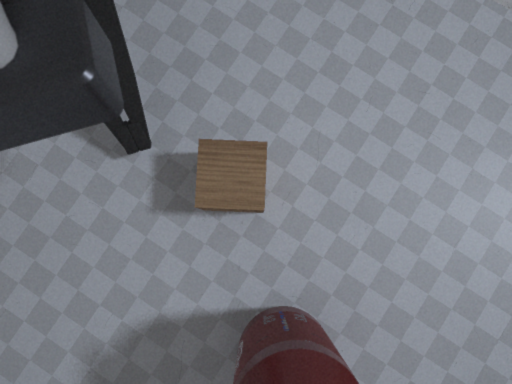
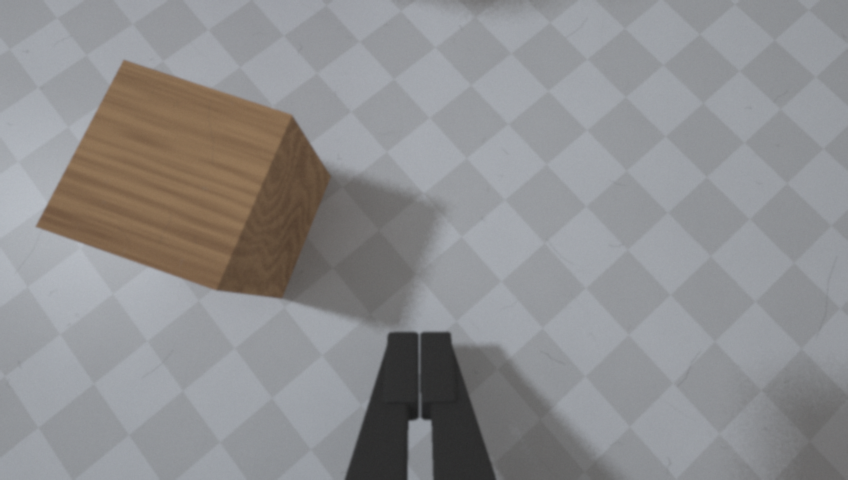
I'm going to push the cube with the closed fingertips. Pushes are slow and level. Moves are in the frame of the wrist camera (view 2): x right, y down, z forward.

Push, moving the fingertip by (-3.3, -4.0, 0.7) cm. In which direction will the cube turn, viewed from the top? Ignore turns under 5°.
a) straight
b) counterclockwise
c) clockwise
b

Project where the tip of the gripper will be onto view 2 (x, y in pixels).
(292, 184)

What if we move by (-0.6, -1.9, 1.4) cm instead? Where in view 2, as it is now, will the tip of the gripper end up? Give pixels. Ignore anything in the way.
(398, 260)
